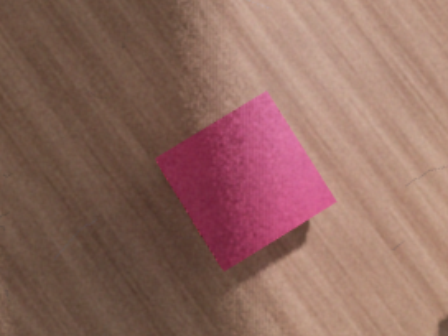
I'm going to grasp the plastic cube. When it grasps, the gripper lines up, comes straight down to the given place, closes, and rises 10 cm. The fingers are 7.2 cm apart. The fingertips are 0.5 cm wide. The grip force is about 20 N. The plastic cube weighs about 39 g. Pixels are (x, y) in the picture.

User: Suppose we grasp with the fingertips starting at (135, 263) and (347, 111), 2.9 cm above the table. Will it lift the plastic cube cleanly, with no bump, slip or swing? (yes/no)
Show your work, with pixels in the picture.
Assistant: Way in: clear.
The fingers overlap it by 0.6 cm from their tips.
Width at the pads: 3.4 cm
Once gripped, the pads press on it head-on.
Weight: about 39 g
Center of mass: (241, 185), 0.1 cm horizontally from the middle of where it's gripped
The pads can hold that.
Answer: yes
